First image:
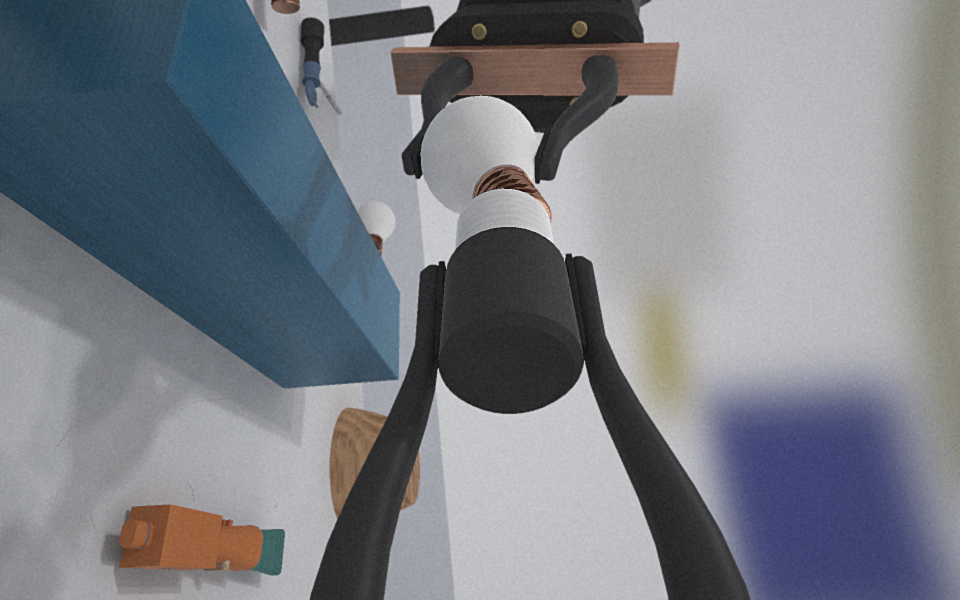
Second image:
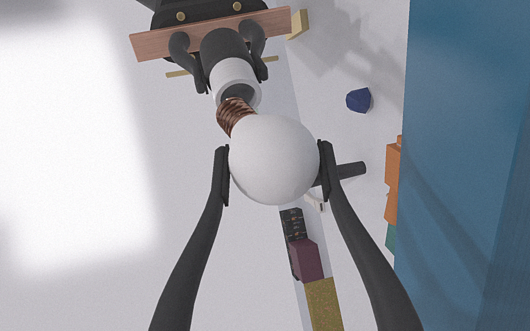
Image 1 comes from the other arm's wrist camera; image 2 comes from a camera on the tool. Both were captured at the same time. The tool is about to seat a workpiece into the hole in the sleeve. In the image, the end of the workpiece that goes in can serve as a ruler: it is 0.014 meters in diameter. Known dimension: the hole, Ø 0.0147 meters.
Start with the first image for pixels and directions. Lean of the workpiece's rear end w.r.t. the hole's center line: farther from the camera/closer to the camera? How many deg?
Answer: 3° closer
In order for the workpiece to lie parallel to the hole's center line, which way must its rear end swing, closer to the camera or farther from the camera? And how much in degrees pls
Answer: 3° farther
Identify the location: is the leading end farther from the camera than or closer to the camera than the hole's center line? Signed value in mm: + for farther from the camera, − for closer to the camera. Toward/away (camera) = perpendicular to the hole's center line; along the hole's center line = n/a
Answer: +2
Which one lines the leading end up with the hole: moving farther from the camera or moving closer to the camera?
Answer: closer
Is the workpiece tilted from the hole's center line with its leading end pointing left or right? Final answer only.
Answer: right
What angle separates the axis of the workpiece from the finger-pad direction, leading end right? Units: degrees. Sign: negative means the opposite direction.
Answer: +30
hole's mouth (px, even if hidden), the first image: [503, 229]
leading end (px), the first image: [522, 224]
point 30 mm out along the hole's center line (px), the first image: [499, 162]
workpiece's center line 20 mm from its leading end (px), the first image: [493, 180]
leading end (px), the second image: [231, 111]
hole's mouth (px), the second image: [238, 99]
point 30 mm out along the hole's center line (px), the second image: [256, 152]
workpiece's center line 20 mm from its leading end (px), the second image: [256, 140]
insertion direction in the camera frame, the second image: [-0.23, -0.73, 0.64]
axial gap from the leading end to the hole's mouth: 4 mm
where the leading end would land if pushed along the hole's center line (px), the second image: [229, 105]
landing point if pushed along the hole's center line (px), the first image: [523, 235]
